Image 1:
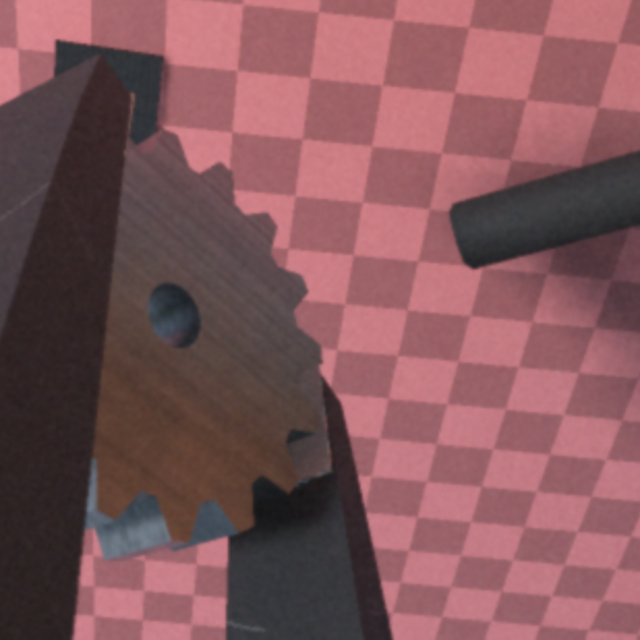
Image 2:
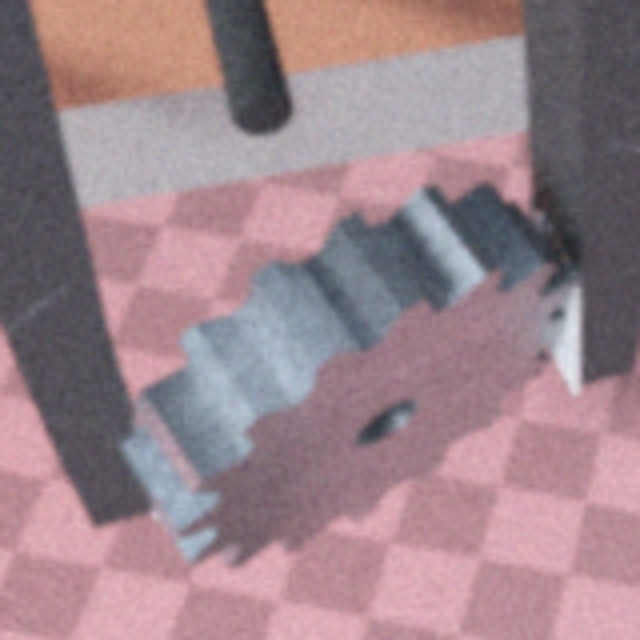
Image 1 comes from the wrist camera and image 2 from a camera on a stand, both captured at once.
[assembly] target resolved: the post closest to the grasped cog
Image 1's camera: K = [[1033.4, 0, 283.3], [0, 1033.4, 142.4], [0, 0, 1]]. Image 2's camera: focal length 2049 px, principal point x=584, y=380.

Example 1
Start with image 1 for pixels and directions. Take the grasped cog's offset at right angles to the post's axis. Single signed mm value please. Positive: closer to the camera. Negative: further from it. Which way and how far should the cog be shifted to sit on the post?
1.6

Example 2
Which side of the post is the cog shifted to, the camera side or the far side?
The far side, 1.6 mm.

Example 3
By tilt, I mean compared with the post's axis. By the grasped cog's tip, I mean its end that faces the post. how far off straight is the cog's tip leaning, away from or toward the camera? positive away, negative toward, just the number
-25°

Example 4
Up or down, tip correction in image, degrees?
Down 7°

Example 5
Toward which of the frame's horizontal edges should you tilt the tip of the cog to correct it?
Toward the bottom edge

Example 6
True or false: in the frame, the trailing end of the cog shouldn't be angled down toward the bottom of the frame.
True
